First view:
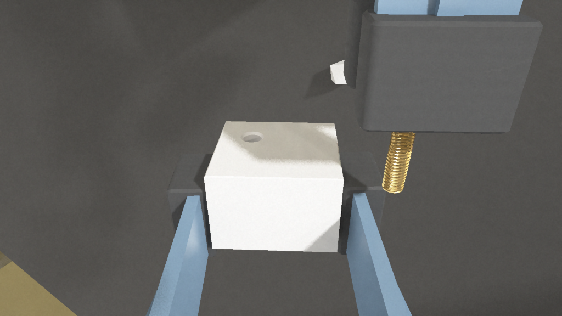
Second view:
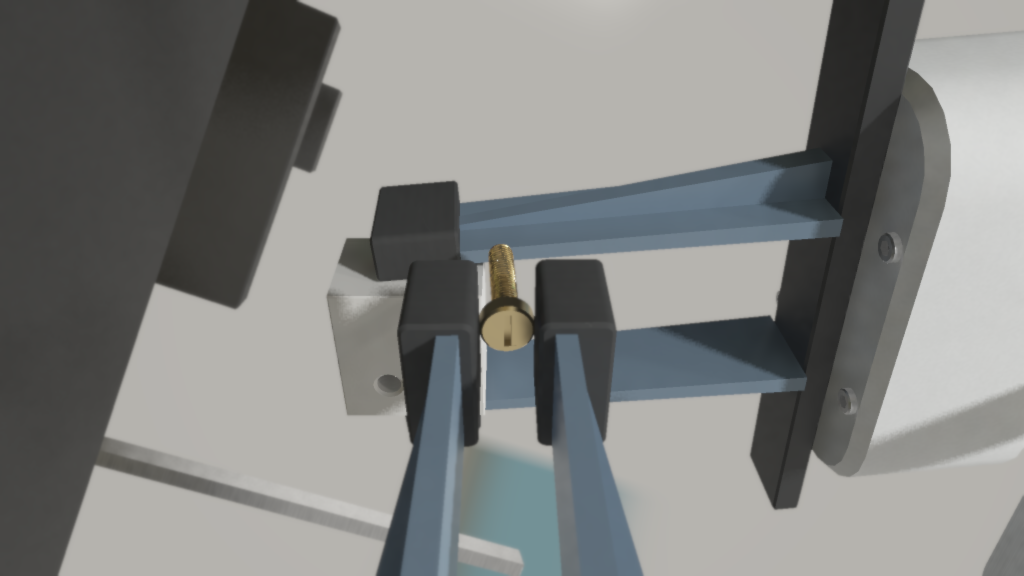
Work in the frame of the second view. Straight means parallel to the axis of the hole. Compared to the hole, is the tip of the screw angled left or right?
Left.
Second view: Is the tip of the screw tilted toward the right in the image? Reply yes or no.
no
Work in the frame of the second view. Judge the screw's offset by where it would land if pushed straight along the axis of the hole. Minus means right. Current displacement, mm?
-16.2 mm
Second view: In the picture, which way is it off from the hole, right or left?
right
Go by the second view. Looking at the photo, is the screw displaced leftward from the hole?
No
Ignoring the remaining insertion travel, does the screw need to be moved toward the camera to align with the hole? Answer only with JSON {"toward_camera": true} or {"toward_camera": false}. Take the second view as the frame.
{"toward_camera": false}
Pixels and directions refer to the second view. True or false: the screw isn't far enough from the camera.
True
